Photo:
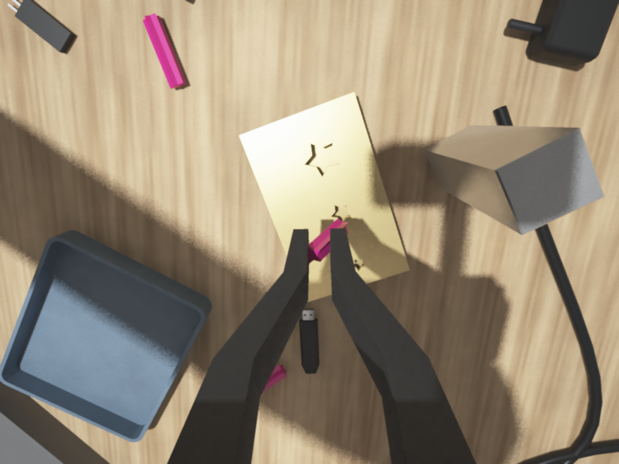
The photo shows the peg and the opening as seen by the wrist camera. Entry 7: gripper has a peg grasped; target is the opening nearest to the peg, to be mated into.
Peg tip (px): (341, 226)
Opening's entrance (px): (340, 213)
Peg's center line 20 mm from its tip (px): (325, 241)
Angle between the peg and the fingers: 25°
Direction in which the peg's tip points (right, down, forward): [0.42, -0.35, 0.83]
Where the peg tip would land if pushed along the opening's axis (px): (339, 215)
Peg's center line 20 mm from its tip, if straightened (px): (343, 238)
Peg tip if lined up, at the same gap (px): (342, 223)
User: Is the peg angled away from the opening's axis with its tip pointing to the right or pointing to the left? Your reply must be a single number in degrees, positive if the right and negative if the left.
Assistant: +23
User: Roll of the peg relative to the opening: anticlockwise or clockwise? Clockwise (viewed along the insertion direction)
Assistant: Clockwise
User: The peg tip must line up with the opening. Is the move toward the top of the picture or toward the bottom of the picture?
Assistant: Up
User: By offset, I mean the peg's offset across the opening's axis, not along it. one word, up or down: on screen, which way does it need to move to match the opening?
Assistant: up
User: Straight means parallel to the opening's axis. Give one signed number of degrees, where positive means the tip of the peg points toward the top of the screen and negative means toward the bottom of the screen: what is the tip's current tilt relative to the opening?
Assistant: 7
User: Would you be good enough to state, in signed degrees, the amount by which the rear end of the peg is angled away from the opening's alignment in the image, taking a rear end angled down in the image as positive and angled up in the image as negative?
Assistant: +7°
